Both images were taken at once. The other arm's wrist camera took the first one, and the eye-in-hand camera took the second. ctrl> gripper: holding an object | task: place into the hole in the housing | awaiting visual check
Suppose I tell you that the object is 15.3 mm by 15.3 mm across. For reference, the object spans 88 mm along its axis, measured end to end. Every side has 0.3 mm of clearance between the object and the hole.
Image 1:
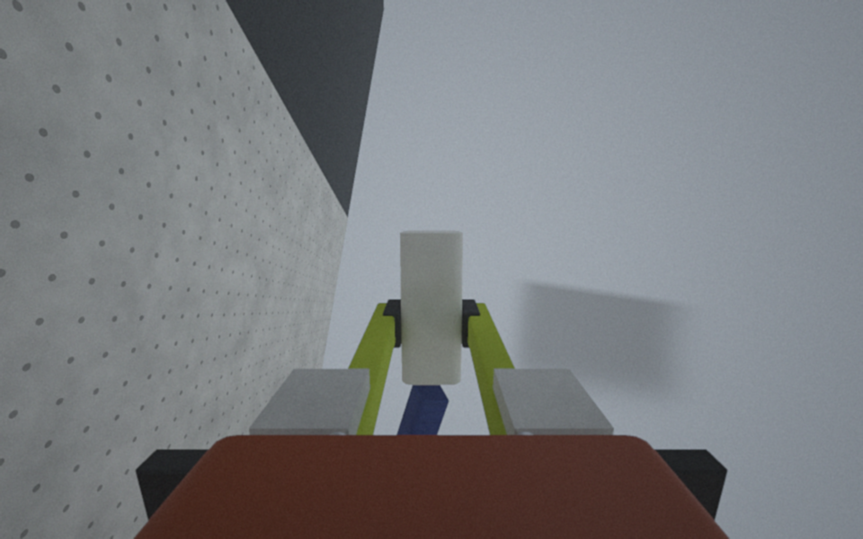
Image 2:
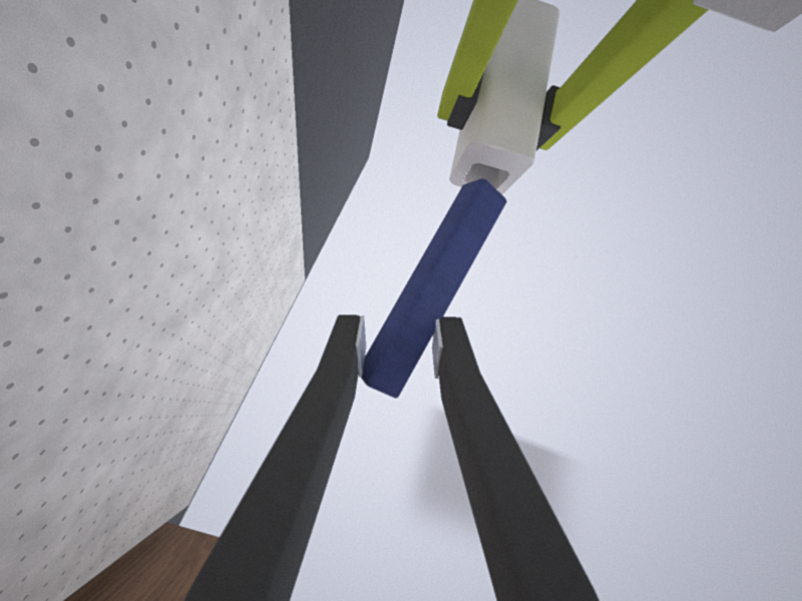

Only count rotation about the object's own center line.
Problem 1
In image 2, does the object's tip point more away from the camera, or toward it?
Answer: away

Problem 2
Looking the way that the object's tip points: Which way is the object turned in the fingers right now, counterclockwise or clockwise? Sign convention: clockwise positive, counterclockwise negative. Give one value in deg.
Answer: 27
